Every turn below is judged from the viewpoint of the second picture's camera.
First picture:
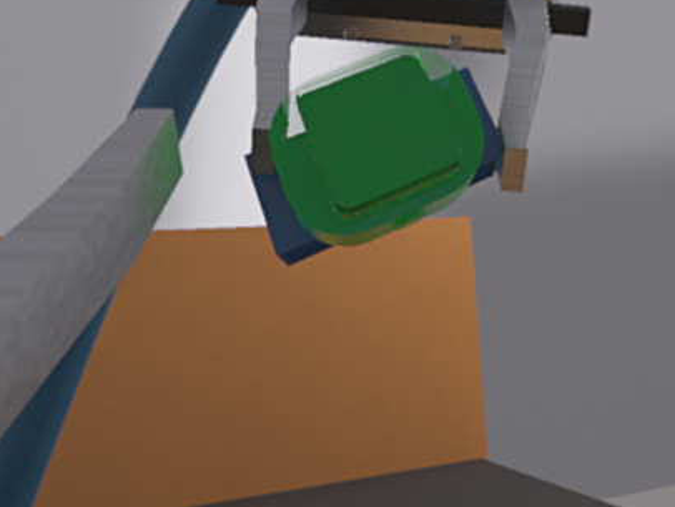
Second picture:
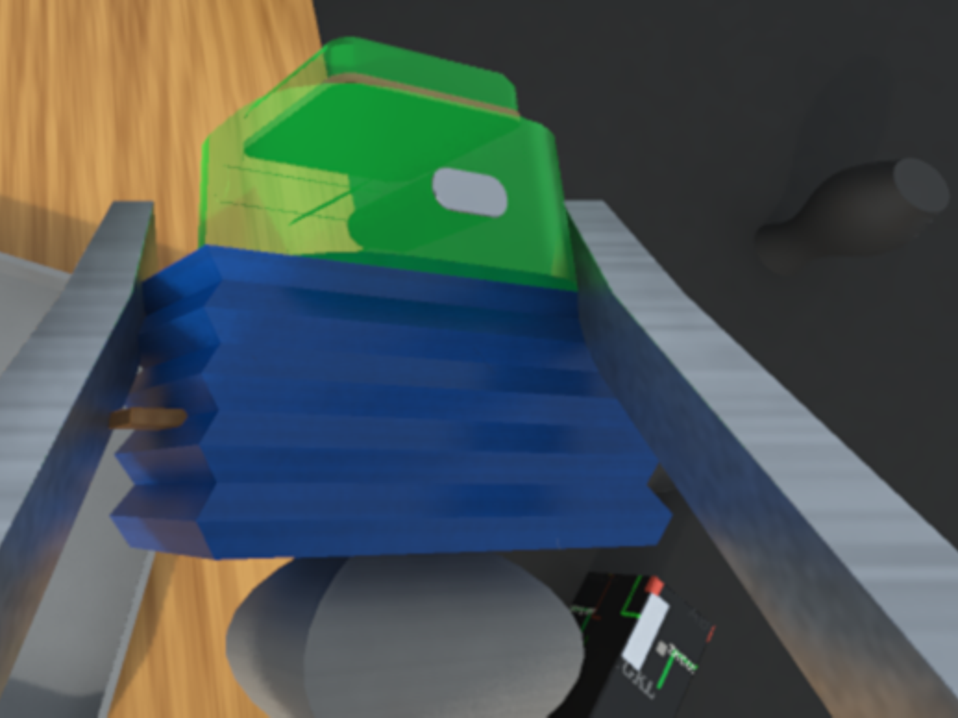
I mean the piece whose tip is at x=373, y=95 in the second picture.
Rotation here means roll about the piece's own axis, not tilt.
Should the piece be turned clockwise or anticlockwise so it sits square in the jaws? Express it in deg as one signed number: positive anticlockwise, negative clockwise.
27
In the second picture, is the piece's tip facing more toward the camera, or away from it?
Away
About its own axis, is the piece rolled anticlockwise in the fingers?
No
